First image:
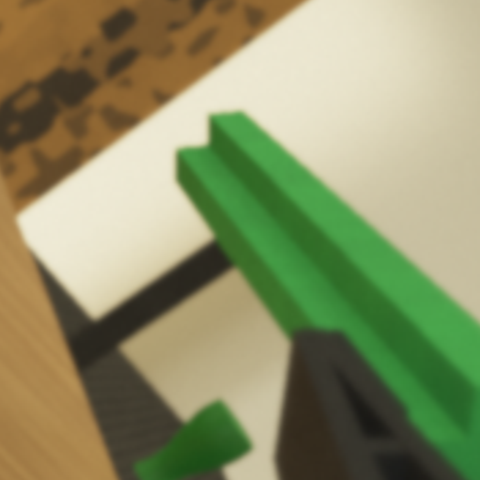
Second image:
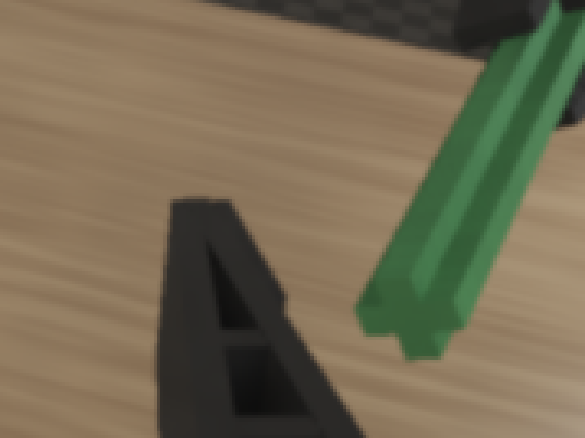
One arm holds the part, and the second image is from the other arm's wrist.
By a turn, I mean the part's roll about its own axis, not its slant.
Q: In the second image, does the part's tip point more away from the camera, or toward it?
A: toward
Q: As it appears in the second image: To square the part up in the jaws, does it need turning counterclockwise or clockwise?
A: counterclockwise
